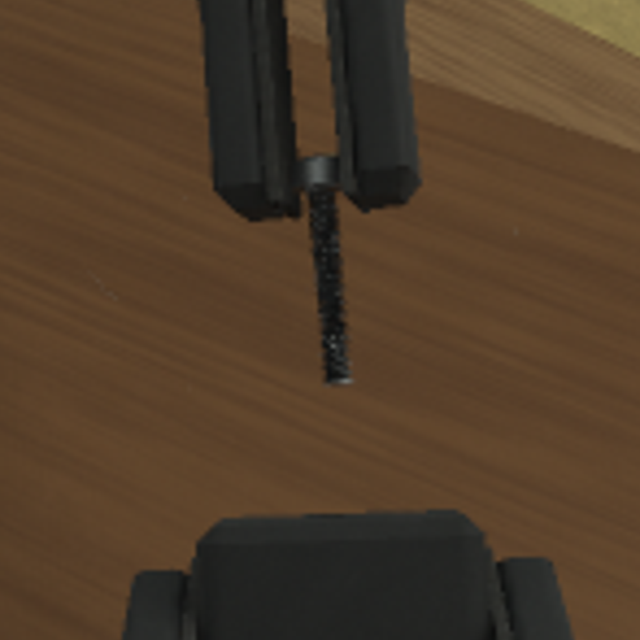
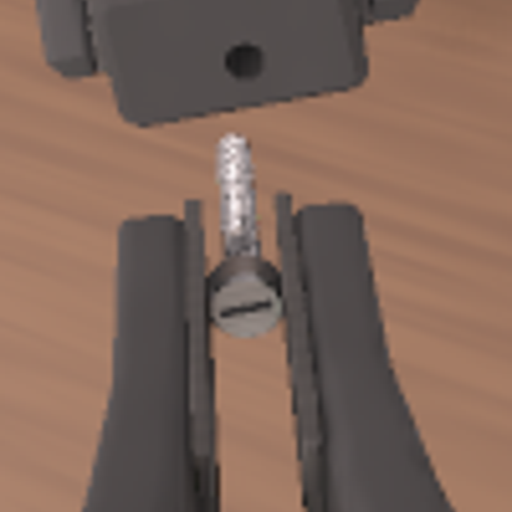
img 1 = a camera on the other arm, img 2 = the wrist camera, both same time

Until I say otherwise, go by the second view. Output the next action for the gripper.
Tilt the held fastener's tail end 2 degrees left, pivoting on its tip. Move the held fastener 1.2 mm right and 1.5 mm closer to the camera. Then slide it straight in.
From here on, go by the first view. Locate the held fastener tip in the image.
[338, 384]
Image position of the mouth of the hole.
[327, 516]
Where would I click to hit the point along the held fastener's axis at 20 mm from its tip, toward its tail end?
[319, 169]
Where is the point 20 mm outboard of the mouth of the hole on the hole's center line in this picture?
[318, 290]
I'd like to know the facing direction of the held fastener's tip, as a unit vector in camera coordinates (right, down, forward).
[0.08, 0.98, -0.20]
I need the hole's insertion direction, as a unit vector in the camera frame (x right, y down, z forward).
[0.04, 0.98, -0.20]
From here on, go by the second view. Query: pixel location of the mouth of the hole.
[245, 62]
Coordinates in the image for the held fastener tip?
[233, 148]
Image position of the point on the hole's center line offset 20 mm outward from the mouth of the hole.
[248, 193]
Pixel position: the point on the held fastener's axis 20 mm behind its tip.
[245, 301]
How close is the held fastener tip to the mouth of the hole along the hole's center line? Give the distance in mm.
11.5 mm
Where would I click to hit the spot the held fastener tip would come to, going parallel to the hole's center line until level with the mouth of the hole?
[233, 76]
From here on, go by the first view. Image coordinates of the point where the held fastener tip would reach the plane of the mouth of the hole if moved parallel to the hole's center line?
[343, 515]
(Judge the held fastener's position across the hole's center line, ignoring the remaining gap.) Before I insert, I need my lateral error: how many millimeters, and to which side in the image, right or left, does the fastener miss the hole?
1.4 mm, right
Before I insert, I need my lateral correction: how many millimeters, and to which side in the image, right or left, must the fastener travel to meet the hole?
1.4 mm, left
